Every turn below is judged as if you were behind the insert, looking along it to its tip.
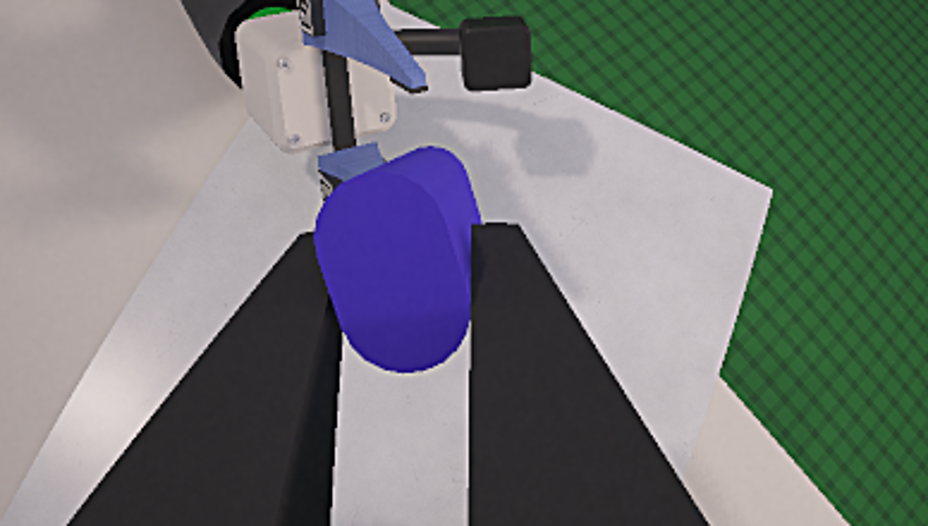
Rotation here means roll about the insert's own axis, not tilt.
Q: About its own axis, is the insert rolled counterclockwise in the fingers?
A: yes
